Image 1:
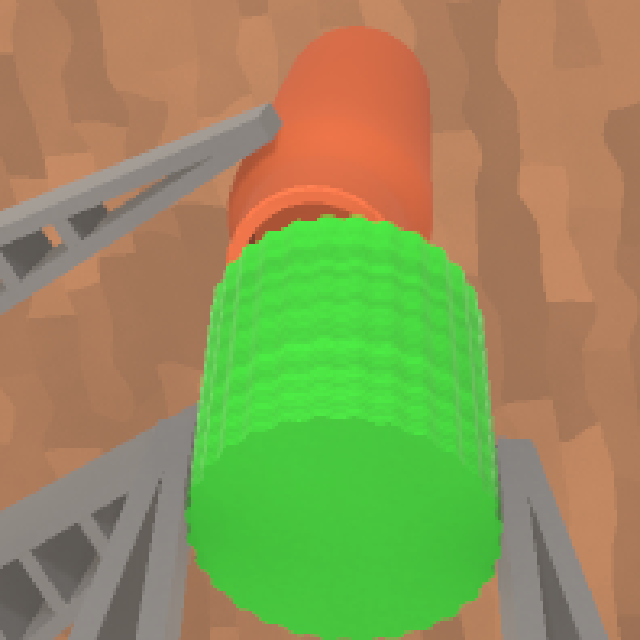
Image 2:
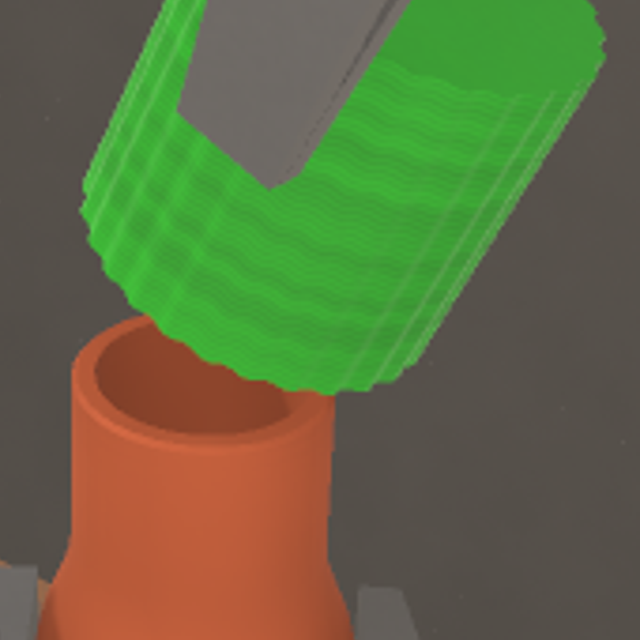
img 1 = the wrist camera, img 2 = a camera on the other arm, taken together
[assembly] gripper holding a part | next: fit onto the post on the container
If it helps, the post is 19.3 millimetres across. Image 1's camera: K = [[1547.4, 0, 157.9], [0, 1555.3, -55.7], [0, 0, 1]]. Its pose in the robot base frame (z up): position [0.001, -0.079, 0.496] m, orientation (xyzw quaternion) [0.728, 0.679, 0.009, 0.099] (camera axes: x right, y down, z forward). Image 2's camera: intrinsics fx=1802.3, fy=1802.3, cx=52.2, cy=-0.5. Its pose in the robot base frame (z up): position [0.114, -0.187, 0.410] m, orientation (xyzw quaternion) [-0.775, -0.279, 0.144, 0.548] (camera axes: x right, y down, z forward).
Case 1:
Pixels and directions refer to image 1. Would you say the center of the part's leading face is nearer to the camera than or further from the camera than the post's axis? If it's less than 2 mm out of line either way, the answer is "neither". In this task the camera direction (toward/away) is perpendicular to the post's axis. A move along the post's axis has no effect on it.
neither

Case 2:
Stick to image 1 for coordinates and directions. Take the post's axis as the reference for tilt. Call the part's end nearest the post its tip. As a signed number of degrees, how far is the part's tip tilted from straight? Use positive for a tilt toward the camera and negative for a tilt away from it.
+22°

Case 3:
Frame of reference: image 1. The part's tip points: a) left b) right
a

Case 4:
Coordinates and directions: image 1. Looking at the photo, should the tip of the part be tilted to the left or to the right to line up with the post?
To the right.
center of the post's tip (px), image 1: (315,276)
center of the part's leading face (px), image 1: (345,323)
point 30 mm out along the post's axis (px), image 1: (291,377)
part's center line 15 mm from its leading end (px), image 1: (343,436)
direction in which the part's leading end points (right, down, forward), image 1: [0.12, -0.47, 0.88]
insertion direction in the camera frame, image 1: [0.17, -0.08, 0.98]
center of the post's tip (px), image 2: (203,373)
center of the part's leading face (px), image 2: (257,250)
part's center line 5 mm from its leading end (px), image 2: (284,199)
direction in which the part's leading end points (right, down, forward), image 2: [-0.32, 0.78, 0.53]
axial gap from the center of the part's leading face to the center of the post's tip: 9 mm
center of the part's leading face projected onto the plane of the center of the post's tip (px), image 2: (252,361)
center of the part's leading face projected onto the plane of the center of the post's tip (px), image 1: (349,295)
